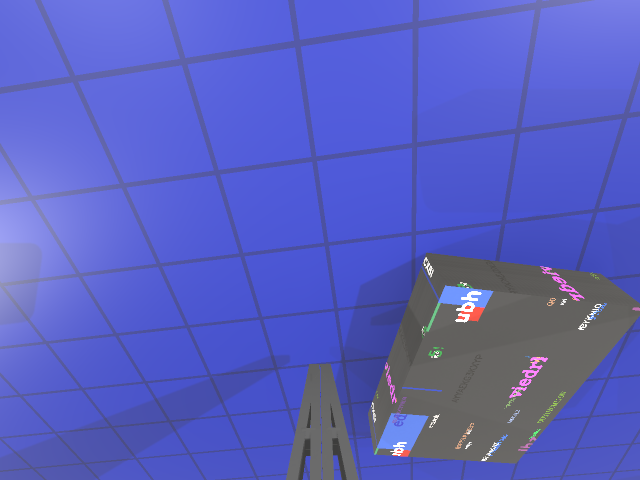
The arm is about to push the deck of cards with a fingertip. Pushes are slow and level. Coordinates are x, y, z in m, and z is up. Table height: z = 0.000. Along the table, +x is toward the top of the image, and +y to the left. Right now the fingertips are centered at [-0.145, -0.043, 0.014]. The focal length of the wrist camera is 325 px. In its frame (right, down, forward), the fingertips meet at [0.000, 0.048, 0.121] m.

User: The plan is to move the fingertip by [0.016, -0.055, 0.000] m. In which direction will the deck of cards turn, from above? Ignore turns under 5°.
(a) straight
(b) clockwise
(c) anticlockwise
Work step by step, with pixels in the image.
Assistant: The push goes from [319, 367] to [477, 333].
In the image, it goes mostly right.
The center of mass is at [477, 372]. Projected to the push's height, it's at [481, 381].
The push's line passes above the center of mass.
Pushing right, above the center of mass, turns it clockwise.
Answer: b
